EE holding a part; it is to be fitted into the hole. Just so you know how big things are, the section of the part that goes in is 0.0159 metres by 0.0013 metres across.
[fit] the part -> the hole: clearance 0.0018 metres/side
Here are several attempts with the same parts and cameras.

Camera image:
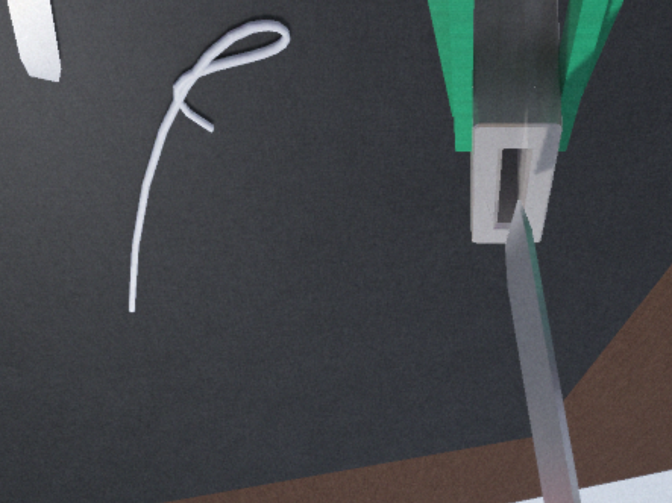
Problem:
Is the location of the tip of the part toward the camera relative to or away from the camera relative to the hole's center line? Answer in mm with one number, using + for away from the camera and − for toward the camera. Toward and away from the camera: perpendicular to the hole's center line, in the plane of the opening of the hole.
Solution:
-3.9
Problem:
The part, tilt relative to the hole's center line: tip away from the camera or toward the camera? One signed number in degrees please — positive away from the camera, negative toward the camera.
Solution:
0

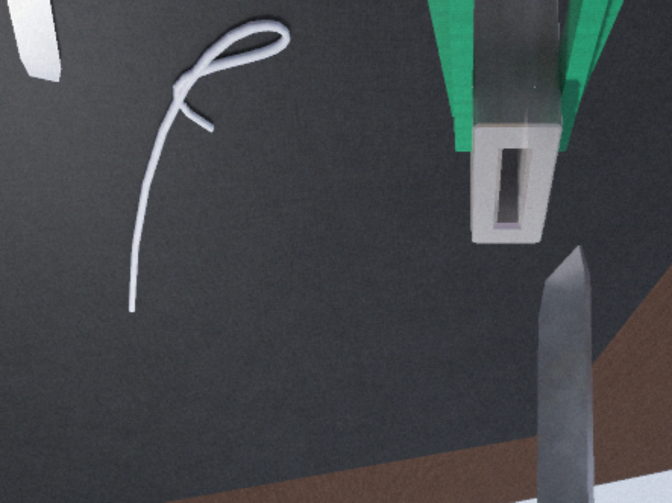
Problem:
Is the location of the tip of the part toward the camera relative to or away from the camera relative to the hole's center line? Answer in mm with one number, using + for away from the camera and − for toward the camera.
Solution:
1.6
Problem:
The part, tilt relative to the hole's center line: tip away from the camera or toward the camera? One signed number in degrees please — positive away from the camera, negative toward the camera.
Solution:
4

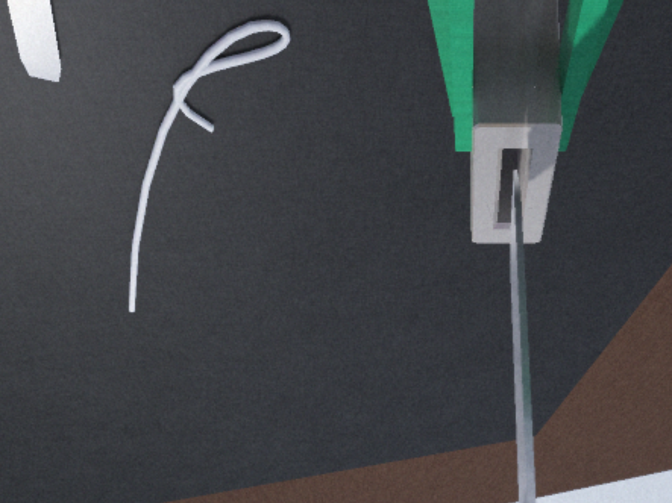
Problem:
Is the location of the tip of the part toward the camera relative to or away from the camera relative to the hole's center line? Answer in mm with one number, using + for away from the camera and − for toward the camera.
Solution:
-4.8
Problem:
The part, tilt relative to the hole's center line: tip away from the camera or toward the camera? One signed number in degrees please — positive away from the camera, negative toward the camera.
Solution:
9

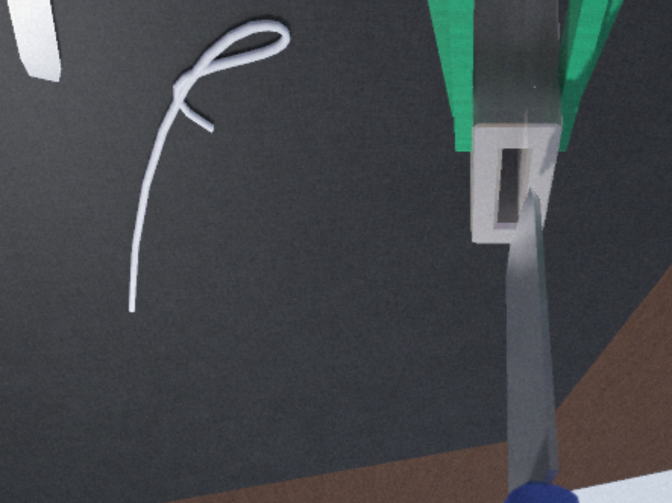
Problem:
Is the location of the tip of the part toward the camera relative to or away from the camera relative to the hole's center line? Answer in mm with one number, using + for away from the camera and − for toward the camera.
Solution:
-3.1
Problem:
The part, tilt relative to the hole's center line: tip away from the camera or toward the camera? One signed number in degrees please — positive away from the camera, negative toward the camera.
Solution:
21

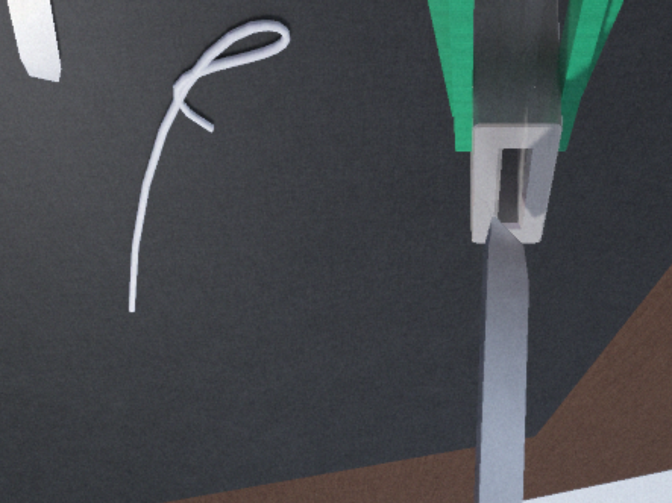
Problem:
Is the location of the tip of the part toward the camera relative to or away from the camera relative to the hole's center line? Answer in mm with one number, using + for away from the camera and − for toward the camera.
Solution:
5.1
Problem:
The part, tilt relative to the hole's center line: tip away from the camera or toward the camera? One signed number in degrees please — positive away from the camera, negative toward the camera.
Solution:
-3

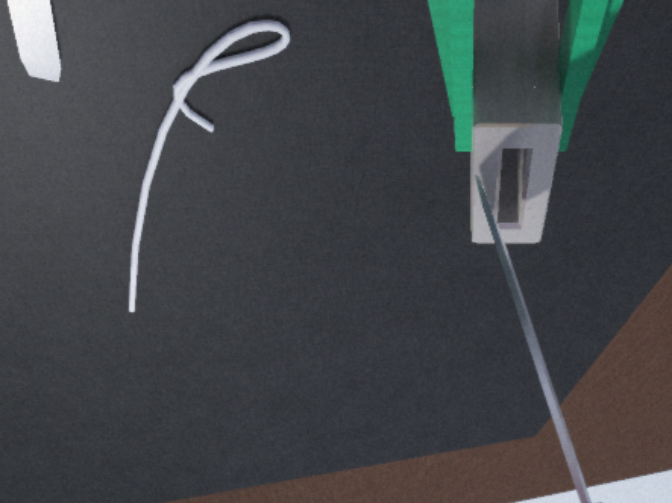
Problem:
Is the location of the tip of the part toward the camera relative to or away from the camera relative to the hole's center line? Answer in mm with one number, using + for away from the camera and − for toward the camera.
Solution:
-0.7
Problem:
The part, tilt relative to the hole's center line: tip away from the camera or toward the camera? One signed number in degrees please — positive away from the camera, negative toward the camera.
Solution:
-2

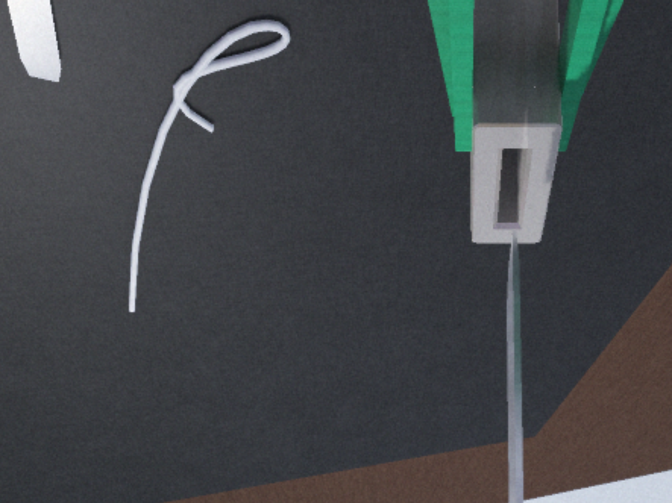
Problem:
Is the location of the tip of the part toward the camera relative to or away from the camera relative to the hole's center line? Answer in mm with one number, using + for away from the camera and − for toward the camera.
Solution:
0.0
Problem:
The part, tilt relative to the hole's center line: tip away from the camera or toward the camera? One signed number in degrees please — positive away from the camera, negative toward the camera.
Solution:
0

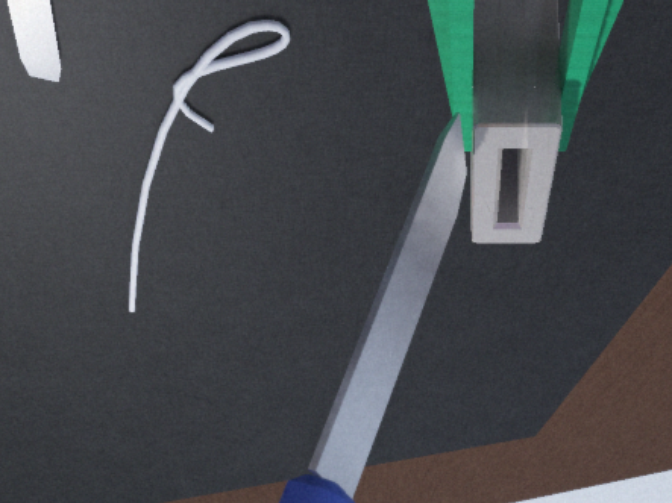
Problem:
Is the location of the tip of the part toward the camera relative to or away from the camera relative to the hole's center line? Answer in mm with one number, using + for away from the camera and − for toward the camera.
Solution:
-13.6
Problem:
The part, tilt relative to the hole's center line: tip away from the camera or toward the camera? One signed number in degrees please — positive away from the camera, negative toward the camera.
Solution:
4
